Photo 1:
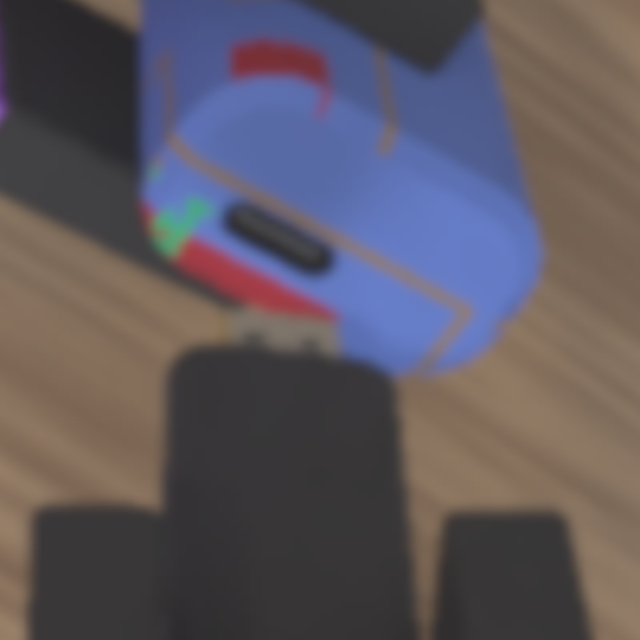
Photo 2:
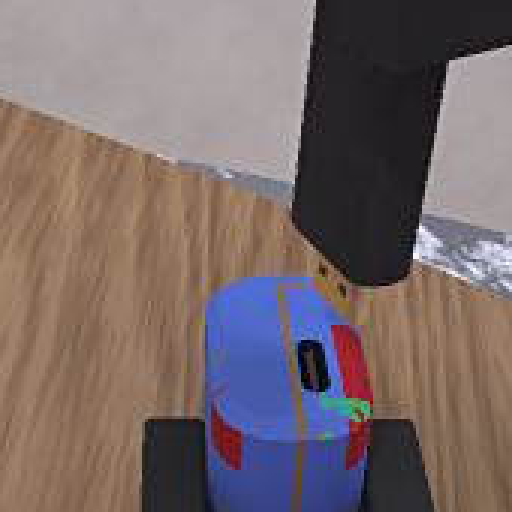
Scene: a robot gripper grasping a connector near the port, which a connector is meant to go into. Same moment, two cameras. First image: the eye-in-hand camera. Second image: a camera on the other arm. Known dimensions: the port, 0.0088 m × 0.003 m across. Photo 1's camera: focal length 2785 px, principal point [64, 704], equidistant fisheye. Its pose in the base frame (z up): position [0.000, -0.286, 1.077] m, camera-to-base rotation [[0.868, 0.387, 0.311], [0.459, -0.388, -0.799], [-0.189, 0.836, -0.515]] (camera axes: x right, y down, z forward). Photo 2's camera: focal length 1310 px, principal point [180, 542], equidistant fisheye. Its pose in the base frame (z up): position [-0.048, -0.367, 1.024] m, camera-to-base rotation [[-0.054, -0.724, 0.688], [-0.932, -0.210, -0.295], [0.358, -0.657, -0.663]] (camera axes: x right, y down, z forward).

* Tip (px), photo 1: [278, 327]
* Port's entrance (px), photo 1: [278, 240]
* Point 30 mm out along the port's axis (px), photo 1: [304, 500]
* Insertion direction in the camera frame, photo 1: [0.01, -0.64, 0.77]
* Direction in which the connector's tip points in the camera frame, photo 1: [0.04, -0.67, 0.74]
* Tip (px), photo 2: [339, 304]
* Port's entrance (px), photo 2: [313, 365]
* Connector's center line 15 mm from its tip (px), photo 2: [359, 177]
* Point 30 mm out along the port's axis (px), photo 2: [334, 108]
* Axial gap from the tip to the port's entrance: 7.0 mm
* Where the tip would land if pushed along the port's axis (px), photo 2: [334, 358]
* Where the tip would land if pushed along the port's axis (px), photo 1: [272, 272]
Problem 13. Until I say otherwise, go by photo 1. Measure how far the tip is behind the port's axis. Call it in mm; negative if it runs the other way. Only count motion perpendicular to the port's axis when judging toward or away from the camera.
2.5
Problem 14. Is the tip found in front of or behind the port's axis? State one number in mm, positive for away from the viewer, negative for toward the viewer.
2.5
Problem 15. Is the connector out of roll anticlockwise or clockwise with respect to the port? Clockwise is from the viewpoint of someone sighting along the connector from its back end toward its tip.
Anticlockwise
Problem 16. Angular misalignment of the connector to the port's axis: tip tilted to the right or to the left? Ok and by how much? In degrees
2° right
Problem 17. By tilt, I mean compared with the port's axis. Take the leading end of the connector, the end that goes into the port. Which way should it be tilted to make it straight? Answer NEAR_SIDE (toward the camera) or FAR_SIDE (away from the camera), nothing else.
FAR_SIDE
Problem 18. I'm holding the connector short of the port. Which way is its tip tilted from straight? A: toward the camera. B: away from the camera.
A
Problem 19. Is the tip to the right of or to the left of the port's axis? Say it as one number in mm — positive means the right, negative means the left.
-0.6
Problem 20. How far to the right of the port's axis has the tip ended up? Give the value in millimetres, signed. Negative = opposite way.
-0.6
